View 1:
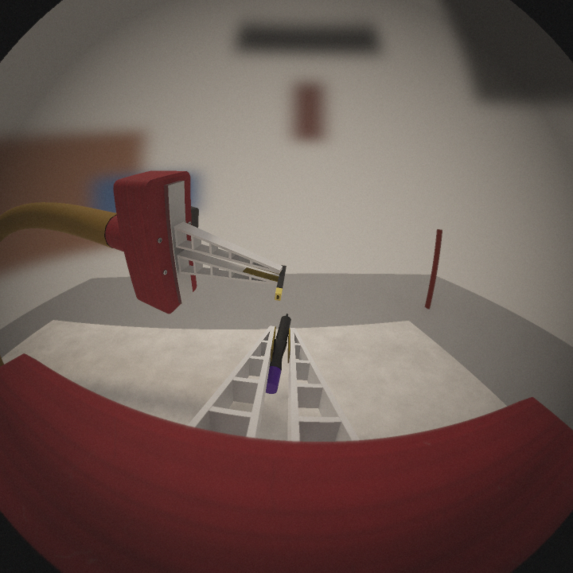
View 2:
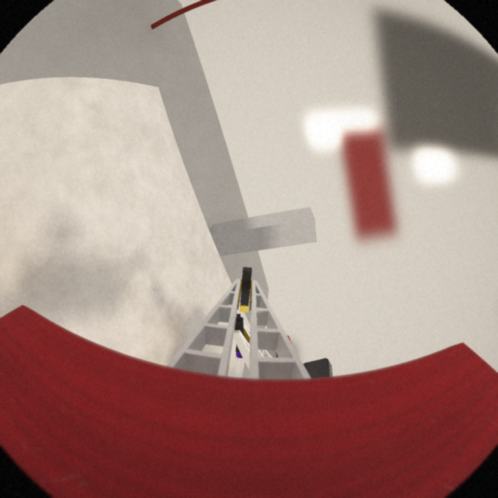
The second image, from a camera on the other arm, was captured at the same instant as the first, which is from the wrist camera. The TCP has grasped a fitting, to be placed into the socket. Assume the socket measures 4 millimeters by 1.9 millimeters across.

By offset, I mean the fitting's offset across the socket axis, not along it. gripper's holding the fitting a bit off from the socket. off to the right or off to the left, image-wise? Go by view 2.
to the left
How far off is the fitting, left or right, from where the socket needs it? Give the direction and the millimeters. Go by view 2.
4.4 mm left
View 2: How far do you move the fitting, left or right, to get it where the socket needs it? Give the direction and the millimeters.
4.4 mm right
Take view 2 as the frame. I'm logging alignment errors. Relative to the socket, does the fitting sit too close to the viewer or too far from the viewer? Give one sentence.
It sits too far from the viewer.
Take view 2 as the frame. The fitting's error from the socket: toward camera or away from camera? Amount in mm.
Away from camera, 8.4 mm.
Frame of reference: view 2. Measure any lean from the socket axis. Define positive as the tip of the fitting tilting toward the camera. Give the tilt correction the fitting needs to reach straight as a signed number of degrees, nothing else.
4
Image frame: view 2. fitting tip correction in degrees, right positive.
5
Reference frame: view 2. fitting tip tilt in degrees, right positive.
-5
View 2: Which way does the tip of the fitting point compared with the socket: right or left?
Left
